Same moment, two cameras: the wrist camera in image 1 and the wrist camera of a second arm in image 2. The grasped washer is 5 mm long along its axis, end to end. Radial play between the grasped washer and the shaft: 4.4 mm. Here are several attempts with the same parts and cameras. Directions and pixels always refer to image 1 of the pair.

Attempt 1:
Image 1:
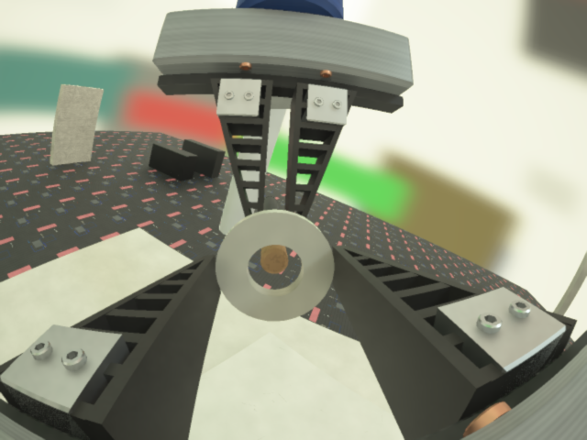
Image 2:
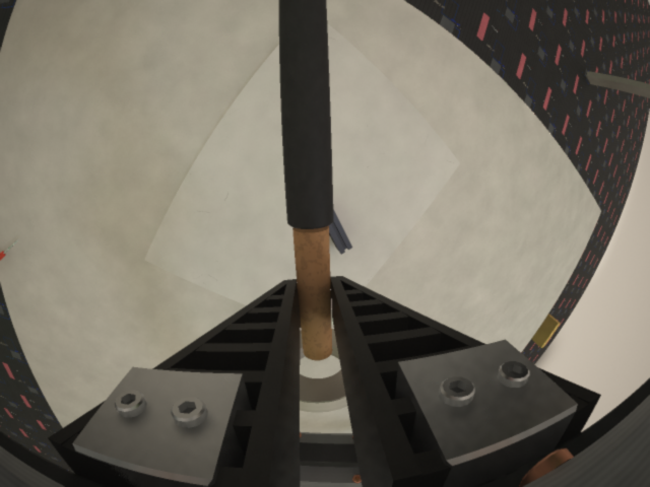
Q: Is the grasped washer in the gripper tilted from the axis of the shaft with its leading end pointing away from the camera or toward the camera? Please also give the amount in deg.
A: 0.0 degrees

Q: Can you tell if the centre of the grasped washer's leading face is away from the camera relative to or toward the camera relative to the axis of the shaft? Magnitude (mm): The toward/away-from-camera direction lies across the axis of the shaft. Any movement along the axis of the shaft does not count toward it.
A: 0.0 mm

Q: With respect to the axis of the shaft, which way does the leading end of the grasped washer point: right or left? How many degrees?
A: 0.0 degrees

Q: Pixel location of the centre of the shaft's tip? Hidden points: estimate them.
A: [274, 262]

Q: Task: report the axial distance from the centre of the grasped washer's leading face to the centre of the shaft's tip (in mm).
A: 3.1 mm

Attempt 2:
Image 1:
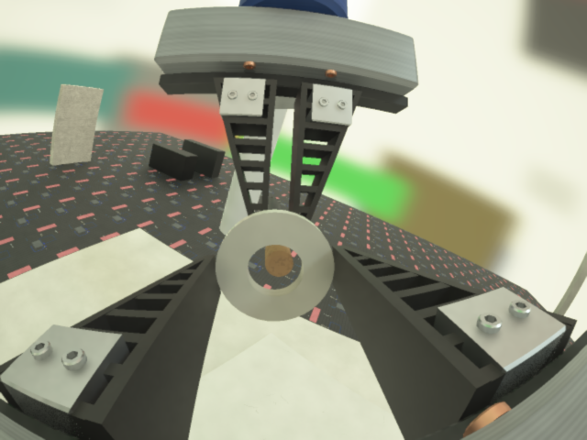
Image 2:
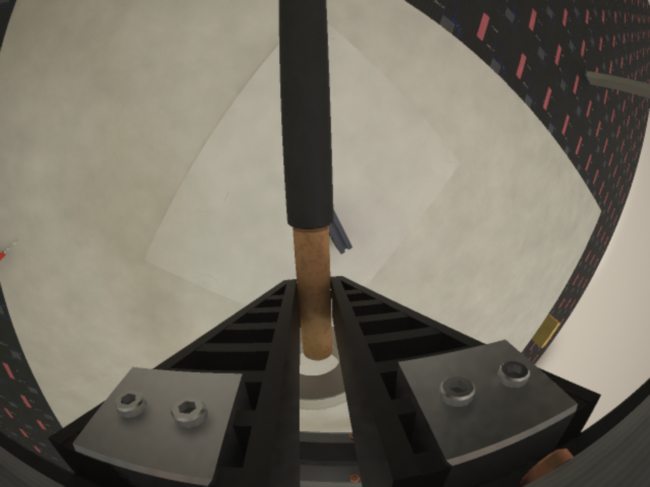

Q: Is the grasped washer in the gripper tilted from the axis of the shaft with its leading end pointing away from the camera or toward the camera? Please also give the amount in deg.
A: 0.0 degrees

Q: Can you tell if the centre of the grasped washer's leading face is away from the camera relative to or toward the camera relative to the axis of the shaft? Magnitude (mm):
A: Toward, 0.5 mm

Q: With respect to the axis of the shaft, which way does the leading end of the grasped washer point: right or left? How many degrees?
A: 0.0 degrees

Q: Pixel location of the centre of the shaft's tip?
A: [279, 265]

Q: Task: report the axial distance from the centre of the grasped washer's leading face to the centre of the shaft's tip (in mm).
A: 1.2 mm

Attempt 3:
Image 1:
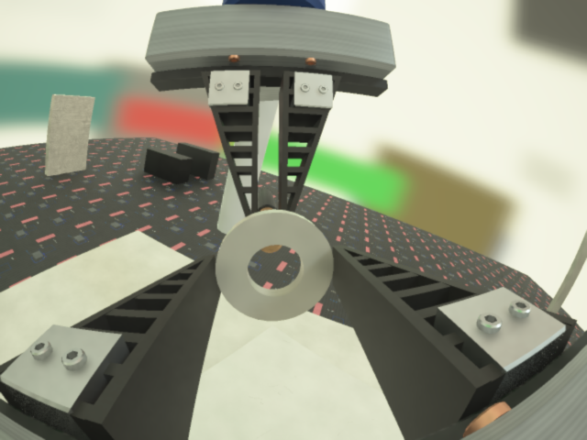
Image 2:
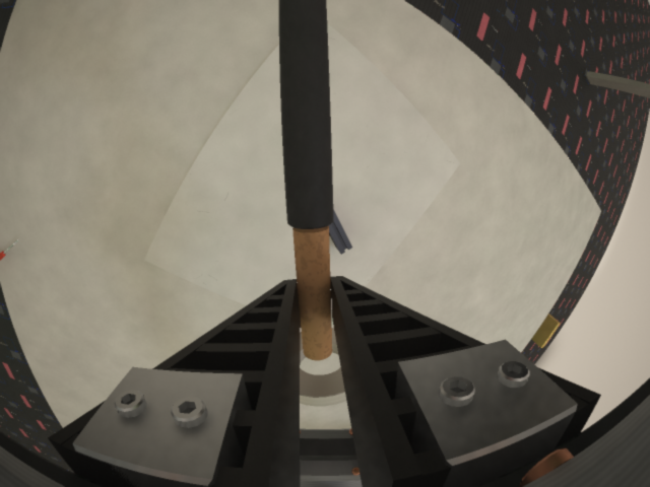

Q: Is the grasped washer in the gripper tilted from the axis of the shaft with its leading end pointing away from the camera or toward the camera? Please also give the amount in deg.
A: Toward, 0.7 degrees

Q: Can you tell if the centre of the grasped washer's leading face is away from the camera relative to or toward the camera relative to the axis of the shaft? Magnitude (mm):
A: Away, 6.6 mm

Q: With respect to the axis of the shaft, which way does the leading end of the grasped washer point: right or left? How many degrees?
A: Left, 2.7 degrees

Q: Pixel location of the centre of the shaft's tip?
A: [270, 241]

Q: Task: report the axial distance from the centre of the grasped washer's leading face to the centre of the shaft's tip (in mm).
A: 8.2 mm

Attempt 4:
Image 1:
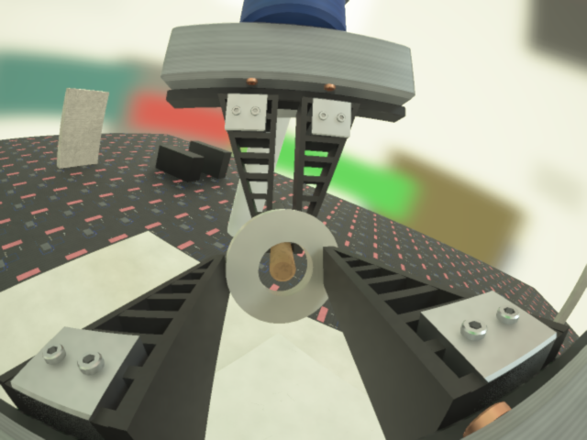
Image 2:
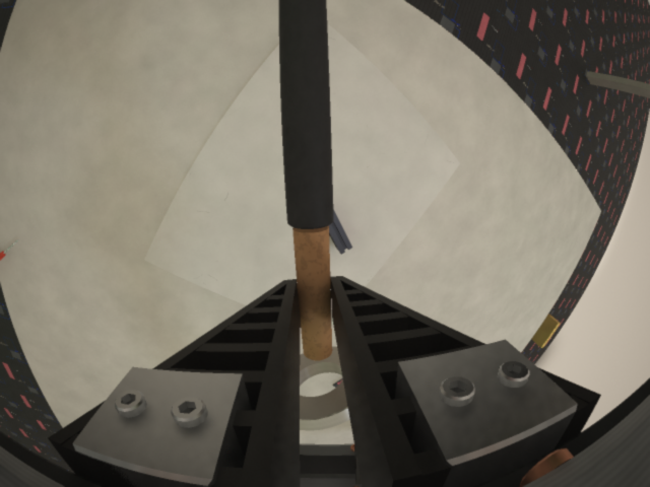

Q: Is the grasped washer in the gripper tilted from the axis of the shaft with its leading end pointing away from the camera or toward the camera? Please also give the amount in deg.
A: Away, 6.2 degrees

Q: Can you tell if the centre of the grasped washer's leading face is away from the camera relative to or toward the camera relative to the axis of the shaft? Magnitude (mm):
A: Toward, 5.3 mm

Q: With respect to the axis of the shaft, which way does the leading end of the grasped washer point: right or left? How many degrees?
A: Left, 13.9 degrees

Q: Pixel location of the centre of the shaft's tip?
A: [282, 271]

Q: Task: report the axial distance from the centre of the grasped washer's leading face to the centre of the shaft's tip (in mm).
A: 7.5 mm

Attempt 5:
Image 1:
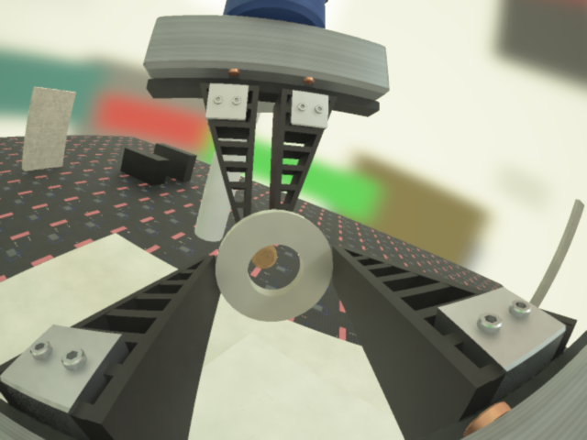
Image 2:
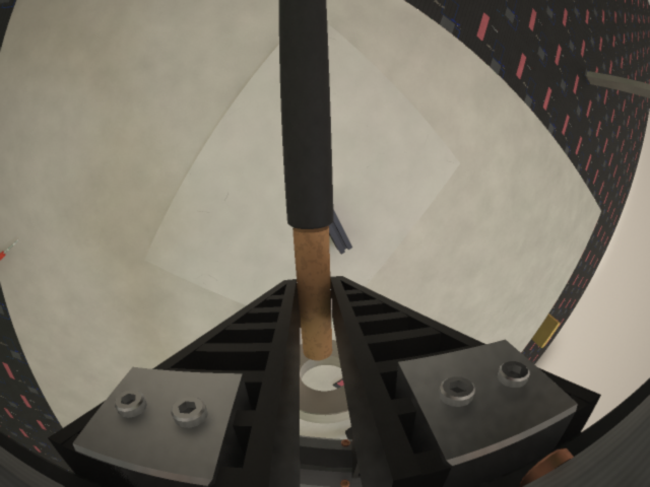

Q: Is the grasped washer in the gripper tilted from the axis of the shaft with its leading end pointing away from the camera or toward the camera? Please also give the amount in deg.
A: Toward, 0.1 degrees

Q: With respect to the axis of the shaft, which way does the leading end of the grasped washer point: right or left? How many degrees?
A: 0.0 degrees

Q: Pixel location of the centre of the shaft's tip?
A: [264, 257]

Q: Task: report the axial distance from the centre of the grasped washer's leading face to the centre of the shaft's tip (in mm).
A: 9.6 mm
